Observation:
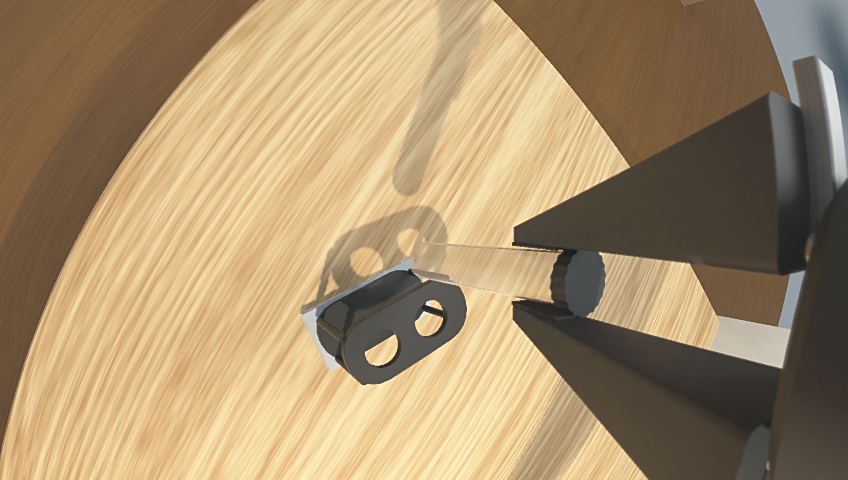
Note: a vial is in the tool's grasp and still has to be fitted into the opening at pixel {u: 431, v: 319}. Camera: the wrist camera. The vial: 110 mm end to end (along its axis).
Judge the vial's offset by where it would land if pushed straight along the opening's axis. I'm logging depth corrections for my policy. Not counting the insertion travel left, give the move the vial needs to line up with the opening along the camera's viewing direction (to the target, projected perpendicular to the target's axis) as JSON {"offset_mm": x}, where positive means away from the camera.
{"offset_mm": 16.7}

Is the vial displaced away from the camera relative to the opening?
No

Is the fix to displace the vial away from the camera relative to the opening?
Yes

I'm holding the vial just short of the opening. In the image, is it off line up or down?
up

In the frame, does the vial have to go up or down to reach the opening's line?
It has to go down in the frame.
